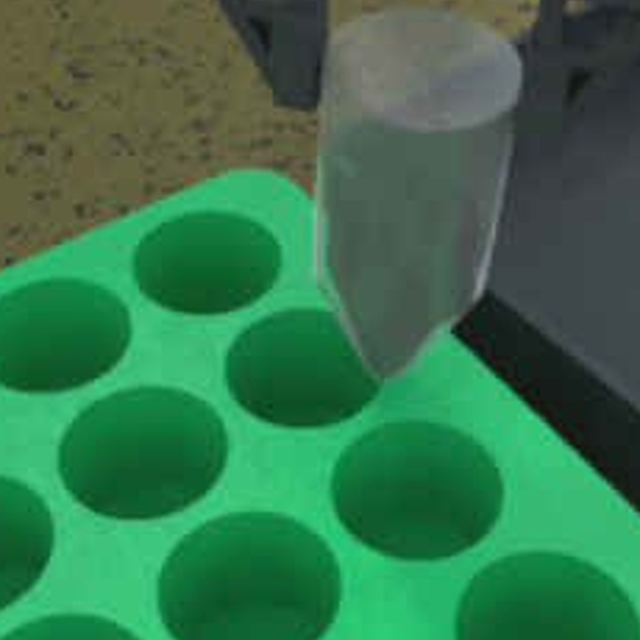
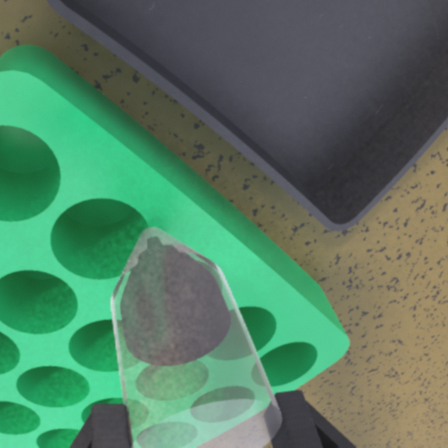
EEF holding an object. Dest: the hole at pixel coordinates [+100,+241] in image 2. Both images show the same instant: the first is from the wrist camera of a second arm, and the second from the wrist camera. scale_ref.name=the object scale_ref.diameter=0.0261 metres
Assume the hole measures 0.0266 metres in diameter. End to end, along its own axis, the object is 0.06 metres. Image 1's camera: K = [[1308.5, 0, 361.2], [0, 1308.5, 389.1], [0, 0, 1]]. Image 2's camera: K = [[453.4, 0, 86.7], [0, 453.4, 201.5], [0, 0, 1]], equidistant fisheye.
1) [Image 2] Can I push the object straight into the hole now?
No. Tilt the object's tail end 3° left, pivoting on its tip. Shift the object 13.5 mm left. Then guide it straight in.
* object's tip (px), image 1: [386, 367]
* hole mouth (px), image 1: [304, 366]
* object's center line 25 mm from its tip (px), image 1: [400, 258]
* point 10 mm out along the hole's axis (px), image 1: [303, 324]
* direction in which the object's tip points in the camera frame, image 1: [-0.07, 0.64, 0.77]
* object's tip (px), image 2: [152, 237]
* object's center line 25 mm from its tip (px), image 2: [170, 303]
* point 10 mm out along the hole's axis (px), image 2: [101, 265]
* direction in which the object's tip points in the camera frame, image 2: [-0.05, -0.52, 0.86]
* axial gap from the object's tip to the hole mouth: 1.2 mm
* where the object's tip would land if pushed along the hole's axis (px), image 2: [151, 234]
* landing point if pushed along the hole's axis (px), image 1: [386, 372]
